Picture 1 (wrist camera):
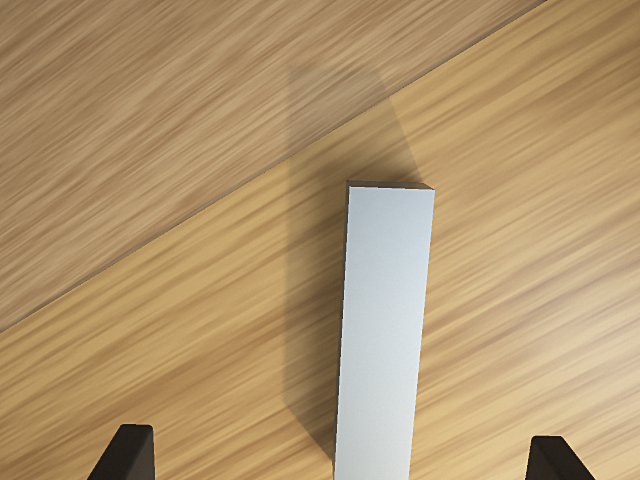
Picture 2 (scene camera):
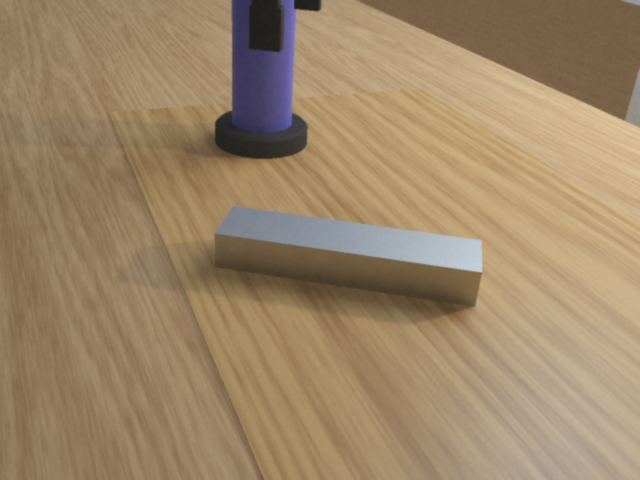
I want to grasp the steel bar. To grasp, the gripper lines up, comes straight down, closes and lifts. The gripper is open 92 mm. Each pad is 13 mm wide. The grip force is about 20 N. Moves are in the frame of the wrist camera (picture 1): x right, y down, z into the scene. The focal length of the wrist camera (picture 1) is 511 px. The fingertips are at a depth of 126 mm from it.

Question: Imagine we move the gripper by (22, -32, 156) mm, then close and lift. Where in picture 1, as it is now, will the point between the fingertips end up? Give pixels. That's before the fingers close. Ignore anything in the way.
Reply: (370, 278)

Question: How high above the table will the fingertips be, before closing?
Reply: 11 mm

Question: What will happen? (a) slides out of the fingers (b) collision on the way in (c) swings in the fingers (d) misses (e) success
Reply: c
